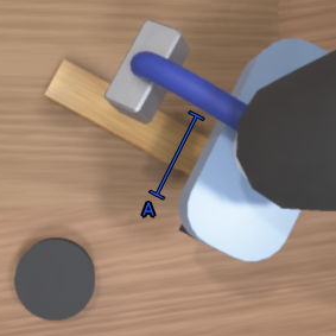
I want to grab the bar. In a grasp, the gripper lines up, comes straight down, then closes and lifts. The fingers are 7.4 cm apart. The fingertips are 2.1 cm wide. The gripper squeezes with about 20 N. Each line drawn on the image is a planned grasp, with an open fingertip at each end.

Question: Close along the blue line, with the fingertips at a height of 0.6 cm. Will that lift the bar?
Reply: Yes
